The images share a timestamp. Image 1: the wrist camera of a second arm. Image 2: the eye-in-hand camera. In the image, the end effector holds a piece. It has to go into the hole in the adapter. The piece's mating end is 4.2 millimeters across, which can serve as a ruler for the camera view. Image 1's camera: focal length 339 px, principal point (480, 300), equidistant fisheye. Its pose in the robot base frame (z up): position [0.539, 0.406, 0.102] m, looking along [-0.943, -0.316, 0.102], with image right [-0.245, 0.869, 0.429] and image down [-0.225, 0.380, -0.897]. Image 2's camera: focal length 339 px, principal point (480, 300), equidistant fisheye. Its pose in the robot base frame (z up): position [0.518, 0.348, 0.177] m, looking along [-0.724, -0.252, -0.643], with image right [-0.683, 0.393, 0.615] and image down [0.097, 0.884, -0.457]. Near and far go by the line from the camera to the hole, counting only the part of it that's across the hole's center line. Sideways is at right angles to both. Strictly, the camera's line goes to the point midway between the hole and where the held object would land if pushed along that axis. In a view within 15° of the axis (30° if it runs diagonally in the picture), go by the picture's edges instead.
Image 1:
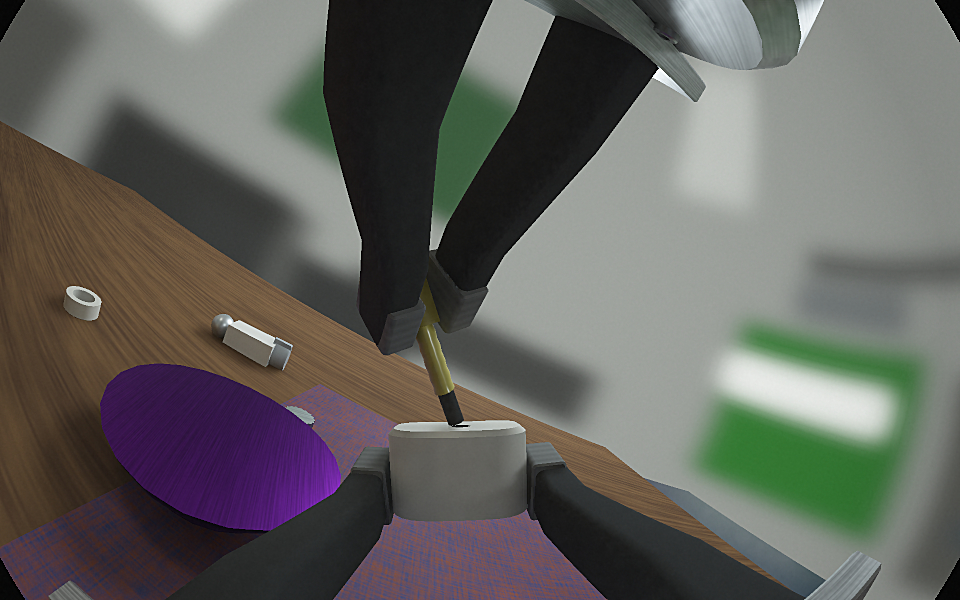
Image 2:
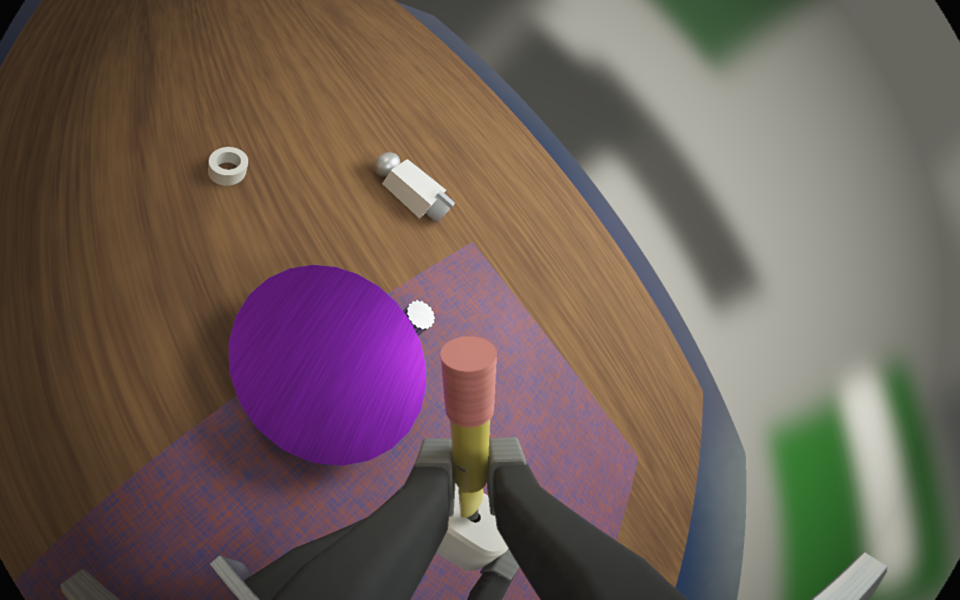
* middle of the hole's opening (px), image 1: (461, 426)
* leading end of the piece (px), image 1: (456, 422)
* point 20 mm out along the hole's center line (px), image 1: (458, 349)
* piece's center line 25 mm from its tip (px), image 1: (424, 329)
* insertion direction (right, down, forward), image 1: [0.03, 0.97, -0.24]
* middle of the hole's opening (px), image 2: (474, 516)
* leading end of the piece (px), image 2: (471, 515)
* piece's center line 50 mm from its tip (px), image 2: (469, 426)
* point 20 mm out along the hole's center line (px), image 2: (497, 491)
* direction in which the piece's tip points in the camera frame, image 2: [-0.01, 0.87, 0.50]
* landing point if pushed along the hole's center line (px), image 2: (470, 516)
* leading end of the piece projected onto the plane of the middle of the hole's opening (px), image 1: (456, 426)
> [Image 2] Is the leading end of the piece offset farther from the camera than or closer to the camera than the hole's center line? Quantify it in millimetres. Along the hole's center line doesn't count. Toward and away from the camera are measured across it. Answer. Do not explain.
closer, 0.8 mm
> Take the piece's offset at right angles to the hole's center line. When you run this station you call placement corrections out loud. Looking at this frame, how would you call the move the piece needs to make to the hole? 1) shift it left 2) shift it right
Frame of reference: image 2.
2
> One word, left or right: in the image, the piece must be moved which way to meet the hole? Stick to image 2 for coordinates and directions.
right
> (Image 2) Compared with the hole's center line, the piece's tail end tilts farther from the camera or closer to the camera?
closer
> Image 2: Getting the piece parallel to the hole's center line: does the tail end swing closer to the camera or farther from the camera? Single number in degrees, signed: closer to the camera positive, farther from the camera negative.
-13.4
